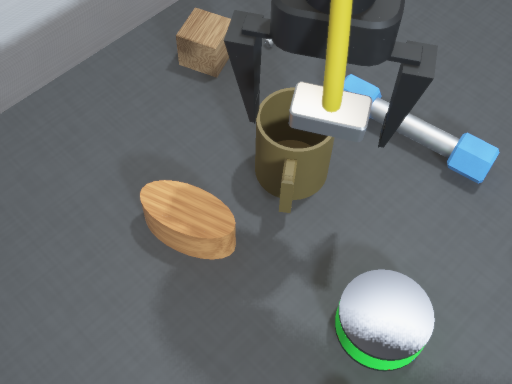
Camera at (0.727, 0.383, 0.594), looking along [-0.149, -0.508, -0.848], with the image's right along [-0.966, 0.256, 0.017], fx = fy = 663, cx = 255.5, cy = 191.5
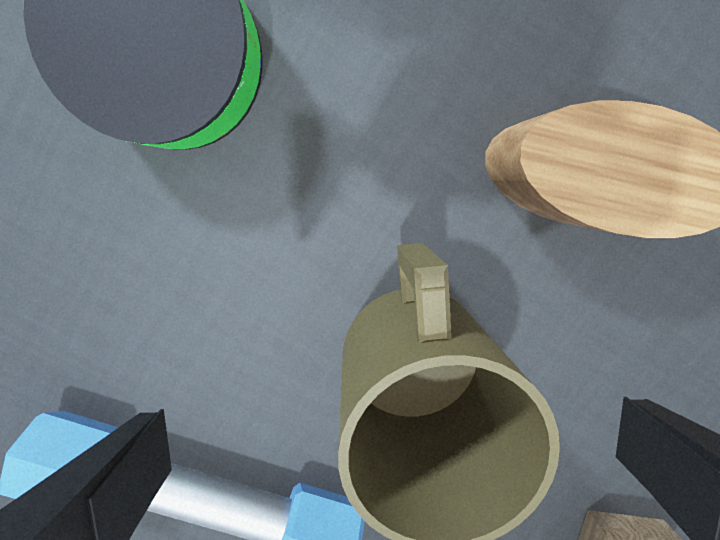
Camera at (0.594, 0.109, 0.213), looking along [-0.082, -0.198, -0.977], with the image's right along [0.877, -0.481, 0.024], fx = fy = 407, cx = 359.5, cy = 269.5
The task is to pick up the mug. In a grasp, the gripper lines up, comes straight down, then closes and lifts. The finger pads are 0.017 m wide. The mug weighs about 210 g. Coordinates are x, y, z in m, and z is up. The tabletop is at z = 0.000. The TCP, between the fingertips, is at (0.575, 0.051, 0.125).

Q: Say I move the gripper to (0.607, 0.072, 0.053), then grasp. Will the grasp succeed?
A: Yes
